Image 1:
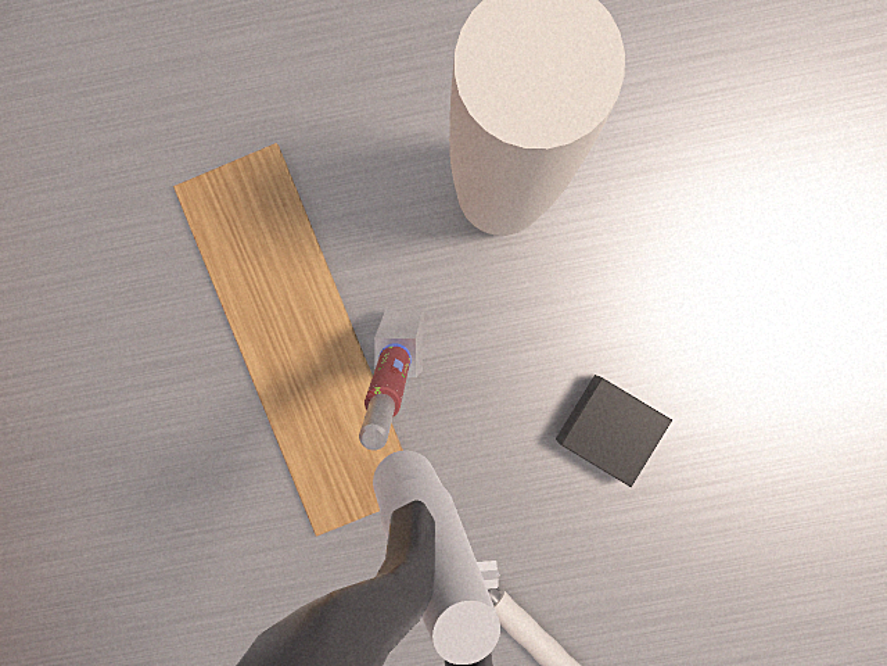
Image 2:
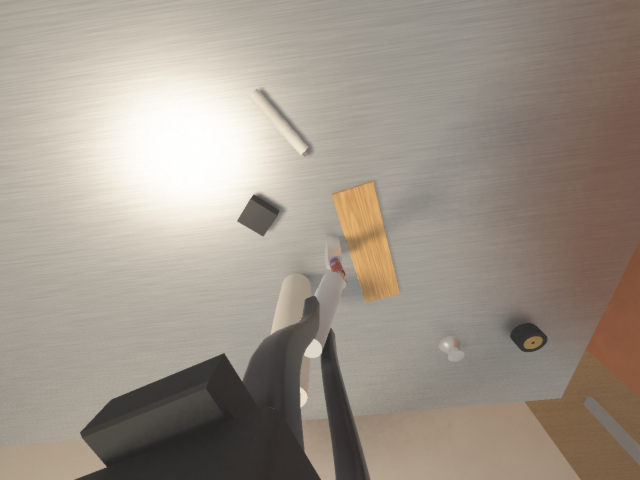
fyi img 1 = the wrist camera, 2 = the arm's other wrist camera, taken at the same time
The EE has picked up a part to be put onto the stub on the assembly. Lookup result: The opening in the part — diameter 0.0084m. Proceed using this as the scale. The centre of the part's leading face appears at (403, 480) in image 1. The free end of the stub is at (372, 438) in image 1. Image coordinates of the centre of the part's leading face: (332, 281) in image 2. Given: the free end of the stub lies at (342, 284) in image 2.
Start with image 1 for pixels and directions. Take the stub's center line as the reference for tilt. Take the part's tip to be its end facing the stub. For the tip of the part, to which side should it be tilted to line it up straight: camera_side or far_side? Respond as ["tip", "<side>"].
["tip", "camera_side"]

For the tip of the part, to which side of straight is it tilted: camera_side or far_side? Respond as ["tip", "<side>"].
["tip", "far_side"]

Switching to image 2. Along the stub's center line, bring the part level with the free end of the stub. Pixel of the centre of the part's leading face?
(331, 276)

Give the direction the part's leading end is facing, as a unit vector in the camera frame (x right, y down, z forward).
[0.20, -0.29, 0.94]

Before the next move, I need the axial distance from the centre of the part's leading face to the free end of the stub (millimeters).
12.1

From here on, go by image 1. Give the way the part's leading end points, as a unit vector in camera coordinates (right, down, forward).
[-0.19, -0.16, 0.97]

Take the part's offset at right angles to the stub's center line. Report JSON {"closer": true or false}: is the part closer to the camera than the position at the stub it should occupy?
{"closer": false}

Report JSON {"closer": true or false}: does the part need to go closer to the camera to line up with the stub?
{"closer": true}

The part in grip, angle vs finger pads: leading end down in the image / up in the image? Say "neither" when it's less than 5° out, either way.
neither

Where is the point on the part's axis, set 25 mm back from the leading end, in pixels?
(420, 519)

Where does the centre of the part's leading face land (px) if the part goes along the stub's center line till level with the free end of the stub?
(407, 458)

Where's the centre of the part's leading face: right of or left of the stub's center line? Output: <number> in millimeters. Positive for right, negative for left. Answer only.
10.4

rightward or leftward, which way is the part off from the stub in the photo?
rightward

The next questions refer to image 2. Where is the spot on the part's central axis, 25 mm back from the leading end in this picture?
(326, 298)

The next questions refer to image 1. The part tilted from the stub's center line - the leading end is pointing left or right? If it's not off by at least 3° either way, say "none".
Left

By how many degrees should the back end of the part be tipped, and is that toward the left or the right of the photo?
11°, toward the left.

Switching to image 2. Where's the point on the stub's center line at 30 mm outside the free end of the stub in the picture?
(348, 299)
